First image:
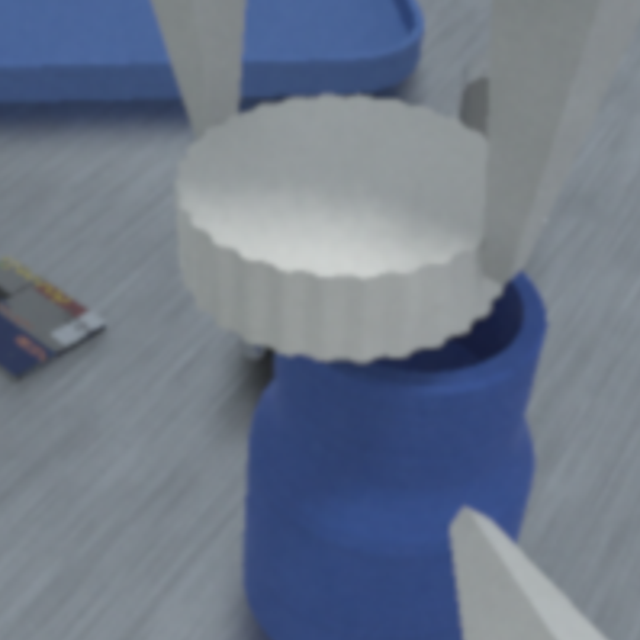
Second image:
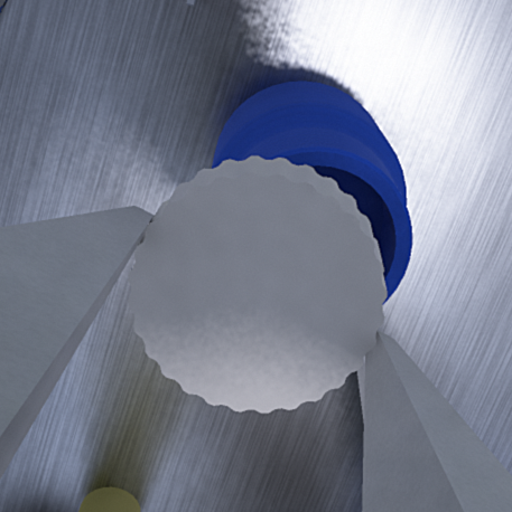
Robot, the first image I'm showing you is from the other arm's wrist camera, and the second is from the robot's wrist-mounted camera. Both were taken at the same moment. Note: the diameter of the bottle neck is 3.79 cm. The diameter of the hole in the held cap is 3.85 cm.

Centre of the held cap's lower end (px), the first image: (342, 257)
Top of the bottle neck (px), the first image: (414, 298)
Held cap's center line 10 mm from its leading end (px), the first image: (344, 194)
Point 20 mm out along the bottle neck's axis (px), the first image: (432, 178)
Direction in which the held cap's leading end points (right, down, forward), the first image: [0.00, 0.77, 0.64]
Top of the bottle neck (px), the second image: (315, 244)
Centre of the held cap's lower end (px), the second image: (261, 273)
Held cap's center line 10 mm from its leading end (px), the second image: (258, 293)
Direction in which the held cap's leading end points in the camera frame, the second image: [-0.02, -0.33, 0.94]
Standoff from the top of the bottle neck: 7.4 mm
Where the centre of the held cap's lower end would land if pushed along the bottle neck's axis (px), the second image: (261, 259)
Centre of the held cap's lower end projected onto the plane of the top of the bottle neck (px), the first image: (337, 299)
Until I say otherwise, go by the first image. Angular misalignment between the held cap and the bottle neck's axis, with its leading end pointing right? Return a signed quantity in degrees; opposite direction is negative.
3.3
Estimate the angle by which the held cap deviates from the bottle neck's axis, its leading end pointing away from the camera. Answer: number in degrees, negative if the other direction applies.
-0.9
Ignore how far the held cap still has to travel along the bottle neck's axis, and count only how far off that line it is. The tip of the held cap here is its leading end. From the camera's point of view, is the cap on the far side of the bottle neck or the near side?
The near side
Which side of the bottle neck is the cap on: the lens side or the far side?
the lens side
